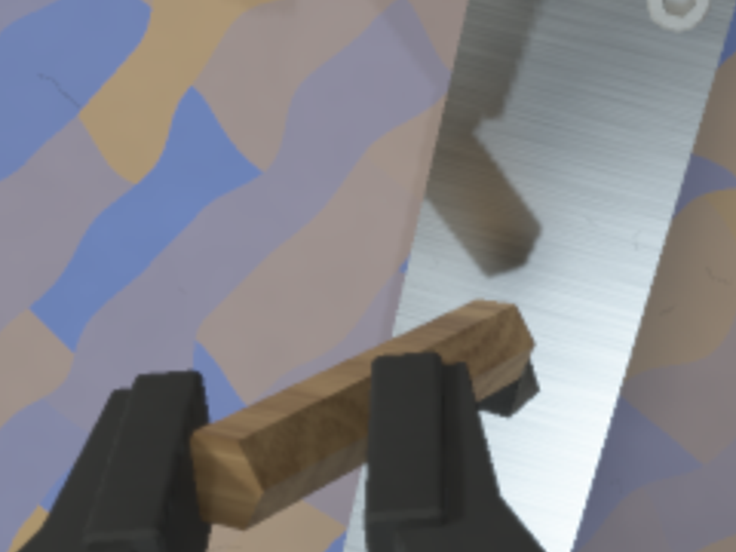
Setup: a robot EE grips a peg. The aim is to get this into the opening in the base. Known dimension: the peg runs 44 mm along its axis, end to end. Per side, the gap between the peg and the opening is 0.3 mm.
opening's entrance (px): (496, 379)
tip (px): (497, 338)
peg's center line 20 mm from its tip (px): (386, 395)
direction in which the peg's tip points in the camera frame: [0.57, -0.30, 0.77]
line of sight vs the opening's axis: 26°
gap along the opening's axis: 11.0 mm
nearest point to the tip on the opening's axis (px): (484, 422)
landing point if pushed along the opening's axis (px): (509, 299)
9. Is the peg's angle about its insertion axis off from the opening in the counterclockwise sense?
Yes.
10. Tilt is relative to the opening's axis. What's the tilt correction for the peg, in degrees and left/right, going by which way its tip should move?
25° left
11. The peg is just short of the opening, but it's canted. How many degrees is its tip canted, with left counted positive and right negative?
-25°
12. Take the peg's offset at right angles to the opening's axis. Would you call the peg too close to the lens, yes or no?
Yes
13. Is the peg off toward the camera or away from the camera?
toward the camera
